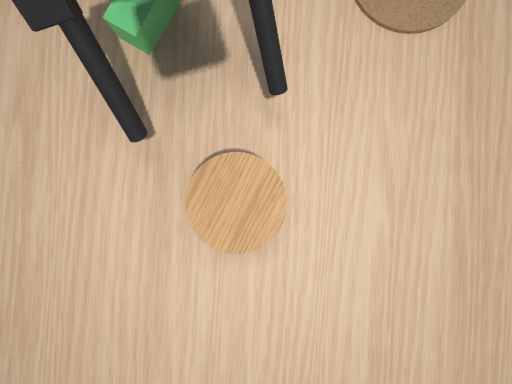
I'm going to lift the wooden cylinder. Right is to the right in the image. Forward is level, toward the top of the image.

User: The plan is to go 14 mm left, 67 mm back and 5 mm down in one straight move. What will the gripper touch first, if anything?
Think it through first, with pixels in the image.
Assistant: Path of the gripper's tip: (208, 113) to (190, 211)
Height above the table: 31 mm to 26 mm
After 43 mm, a finger hits the wooden cylinder at (258, 157).
Answer: The wooden cylinder
